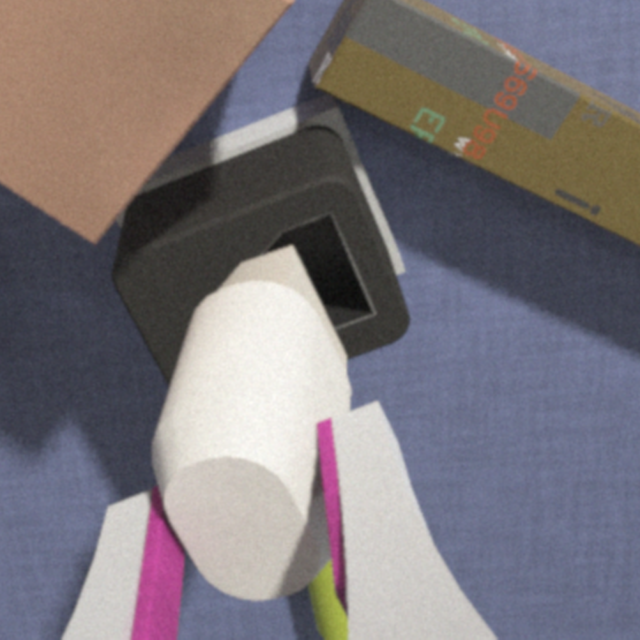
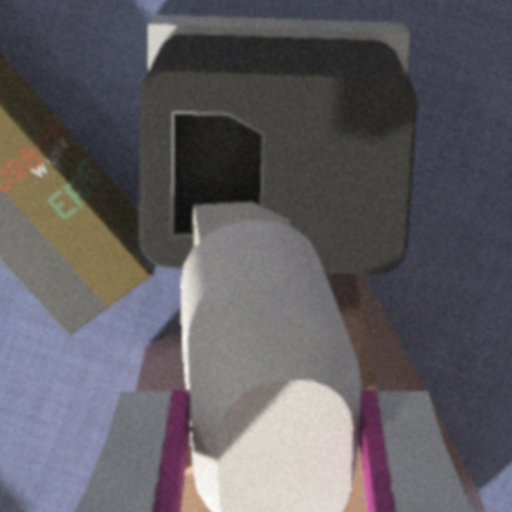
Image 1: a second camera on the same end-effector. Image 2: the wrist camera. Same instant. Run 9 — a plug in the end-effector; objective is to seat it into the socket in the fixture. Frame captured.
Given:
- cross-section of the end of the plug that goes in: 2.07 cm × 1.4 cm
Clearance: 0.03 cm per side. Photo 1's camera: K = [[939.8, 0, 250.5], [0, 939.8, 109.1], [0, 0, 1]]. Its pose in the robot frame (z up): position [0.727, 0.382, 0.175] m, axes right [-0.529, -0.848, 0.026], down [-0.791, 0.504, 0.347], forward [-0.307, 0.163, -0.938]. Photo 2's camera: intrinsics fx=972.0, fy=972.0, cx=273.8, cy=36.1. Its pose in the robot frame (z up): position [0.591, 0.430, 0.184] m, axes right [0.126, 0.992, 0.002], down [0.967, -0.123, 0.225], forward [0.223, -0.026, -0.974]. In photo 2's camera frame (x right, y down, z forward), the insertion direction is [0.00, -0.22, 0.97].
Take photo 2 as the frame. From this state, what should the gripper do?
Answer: Tilt the plug's back end 8° left, pivoting on its tip. Move the plug 5.3 mm left and 6.7 mm toward the camera. Then push it straight in.
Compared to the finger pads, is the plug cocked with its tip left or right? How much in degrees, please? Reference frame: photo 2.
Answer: 8° left
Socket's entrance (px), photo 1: (313, 279)
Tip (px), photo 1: (278, 314)
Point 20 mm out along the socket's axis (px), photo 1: (325, 347)
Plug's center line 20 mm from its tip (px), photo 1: (264, 398)
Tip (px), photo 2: (242, 265)
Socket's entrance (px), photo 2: (217, 176)
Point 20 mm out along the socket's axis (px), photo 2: (210, 226)
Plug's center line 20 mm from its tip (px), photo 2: (258, 342)
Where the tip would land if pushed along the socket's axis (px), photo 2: (245, 216)
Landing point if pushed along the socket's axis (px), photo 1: (272, 256)
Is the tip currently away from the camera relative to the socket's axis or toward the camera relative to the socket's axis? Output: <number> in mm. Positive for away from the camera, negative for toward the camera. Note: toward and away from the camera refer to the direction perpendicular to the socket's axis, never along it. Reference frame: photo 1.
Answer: -5.5
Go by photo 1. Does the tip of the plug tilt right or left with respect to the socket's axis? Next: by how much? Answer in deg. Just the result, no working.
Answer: 8° right
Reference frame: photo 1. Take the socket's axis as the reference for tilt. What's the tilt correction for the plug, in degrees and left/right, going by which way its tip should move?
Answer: 8° left
